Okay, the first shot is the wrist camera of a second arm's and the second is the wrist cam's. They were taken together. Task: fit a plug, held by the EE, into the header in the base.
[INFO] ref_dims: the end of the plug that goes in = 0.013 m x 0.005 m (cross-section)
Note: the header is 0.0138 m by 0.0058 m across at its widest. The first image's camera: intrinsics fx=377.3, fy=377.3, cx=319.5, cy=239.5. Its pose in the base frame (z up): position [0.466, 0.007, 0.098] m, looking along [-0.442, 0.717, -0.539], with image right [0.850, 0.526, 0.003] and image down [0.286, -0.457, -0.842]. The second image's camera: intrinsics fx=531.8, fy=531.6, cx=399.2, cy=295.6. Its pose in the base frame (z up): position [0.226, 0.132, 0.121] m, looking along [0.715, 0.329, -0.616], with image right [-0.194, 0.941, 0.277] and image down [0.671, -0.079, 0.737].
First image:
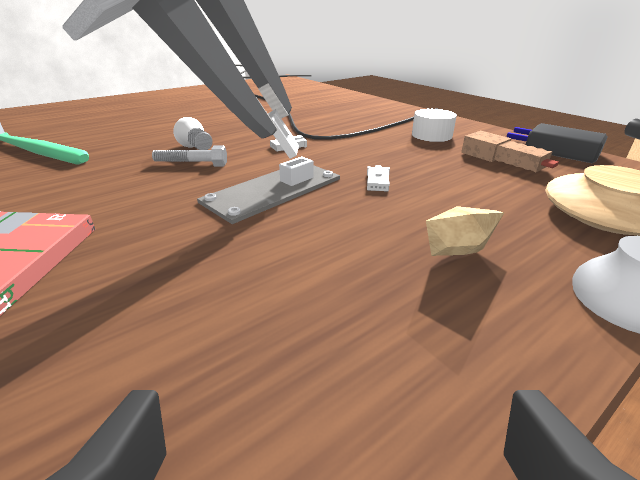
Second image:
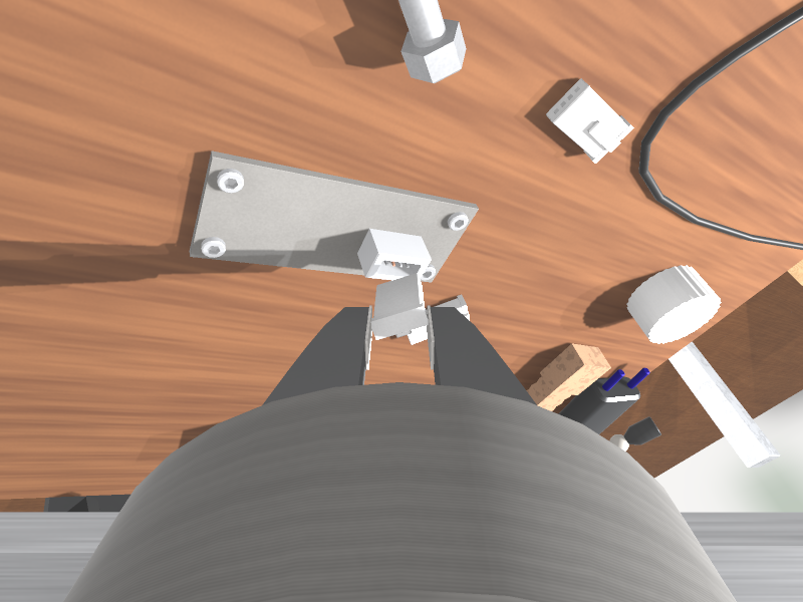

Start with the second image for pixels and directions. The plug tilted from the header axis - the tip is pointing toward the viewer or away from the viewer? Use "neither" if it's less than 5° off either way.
away
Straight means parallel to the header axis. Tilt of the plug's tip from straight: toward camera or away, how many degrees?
Away, 30°
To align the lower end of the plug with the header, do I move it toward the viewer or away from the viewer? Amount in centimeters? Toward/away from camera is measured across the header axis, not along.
away, 0.1 cm
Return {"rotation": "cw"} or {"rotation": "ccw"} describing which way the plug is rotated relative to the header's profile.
{"rotation": "ccw"}
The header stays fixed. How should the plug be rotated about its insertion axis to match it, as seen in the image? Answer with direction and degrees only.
clockwise 39 degrees
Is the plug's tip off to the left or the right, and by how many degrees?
The right, 8°
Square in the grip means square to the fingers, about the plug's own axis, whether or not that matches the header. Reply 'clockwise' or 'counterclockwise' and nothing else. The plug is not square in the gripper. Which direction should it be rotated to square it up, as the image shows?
clockwise
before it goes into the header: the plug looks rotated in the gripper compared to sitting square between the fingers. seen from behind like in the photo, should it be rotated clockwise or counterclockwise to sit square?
clockwise
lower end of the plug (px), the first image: x=294, y=152
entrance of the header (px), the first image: x=296, y=162
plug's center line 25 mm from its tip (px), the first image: x=270, y=116
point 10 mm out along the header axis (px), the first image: x=295, y=146
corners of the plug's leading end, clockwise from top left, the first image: x=292, y=149, x=299, y=145, x=297, y=155, x=289, y=159
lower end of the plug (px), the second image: x=399, y=286
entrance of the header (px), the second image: x=399, y=269
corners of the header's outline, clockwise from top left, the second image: x=382, y=260, x=422, y=265, x=414, y=277, x=375, y=273
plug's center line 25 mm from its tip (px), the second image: x=399, y=322
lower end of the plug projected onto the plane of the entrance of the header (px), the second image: x=393, y=270
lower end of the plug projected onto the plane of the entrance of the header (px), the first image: x=295, y=163
